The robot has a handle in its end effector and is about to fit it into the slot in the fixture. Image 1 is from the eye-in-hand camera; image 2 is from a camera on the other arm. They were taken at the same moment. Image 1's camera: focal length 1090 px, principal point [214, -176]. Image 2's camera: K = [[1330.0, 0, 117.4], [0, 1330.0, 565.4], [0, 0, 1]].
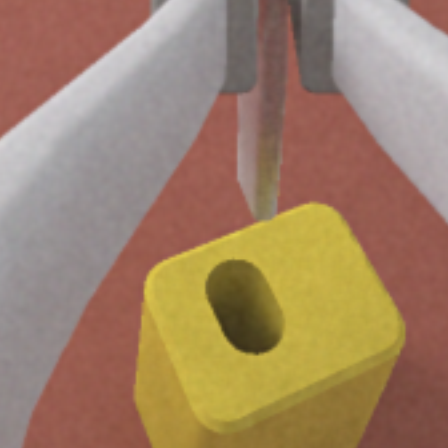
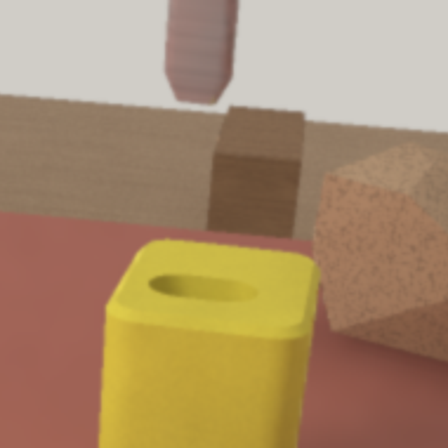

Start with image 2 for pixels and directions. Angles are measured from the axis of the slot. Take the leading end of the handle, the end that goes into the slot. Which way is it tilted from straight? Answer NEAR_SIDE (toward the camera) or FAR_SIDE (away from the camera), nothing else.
FAR_SIDE
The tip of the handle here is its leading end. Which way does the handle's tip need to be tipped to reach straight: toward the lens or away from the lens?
Toward the lens, by 6°.
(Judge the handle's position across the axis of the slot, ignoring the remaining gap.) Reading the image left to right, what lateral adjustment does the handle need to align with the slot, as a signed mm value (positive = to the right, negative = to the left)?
+3.6 mm
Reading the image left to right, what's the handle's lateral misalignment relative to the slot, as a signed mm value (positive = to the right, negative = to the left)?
-3.6 mm
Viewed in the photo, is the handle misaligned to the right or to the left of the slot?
Left
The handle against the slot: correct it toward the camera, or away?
toward the camera
